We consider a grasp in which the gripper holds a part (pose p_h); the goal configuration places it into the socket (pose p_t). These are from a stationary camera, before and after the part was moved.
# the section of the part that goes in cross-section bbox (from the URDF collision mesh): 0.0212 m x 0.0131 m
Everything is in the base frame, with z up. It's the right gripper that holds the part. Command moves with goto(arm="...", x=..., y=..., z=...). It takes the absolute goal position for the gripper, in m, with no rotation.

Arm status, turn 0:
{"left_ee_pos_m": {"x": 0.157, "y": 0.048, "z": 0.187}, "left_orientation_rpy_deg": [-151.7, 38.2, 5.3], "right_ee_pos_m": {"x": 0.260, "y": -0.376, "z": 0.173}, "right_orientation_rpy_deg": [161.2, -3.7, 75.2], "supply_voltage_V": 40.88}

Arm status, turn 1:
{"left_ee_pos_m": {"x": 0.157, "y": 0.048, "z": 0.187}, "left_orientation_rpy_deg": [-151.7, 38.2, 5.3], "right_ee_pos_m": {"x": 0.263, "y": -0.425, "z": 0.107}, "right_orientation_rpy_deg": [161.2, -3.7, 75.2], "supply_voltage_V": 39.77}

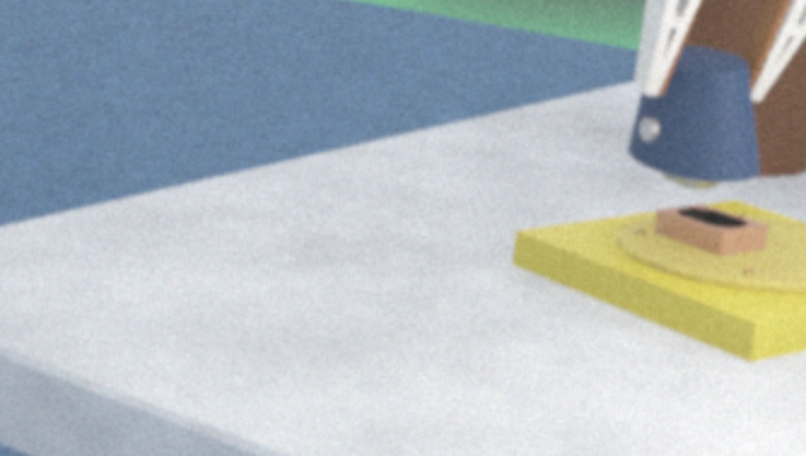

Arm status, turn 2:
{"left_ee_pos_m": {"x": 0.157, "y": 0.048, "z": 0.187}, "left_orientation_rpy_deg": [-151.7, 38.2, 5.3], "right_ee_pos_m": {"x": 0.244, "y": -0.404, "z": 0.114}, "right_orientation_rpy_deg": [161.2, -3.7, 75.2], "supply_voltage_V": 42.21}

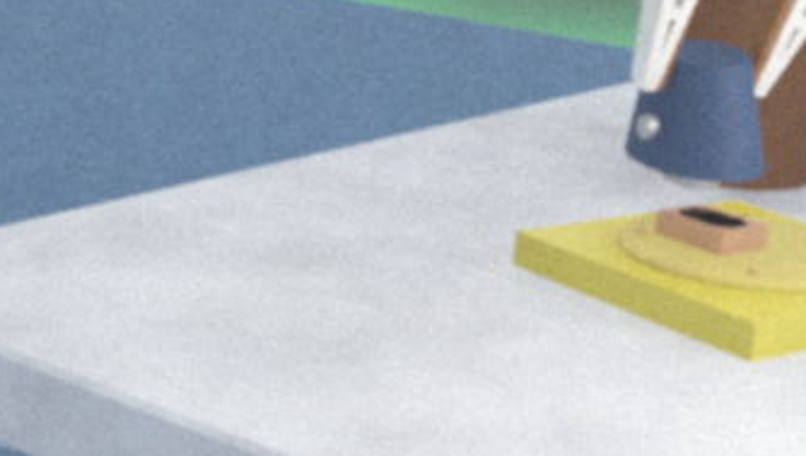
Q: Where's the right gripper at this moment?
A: {"x": 0.244, "y": -0.404, "z": 0.114}
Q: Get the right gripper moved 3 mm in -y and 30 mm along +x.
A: goto(arm="right", x=0.274, y=-0.407, z=0.114)
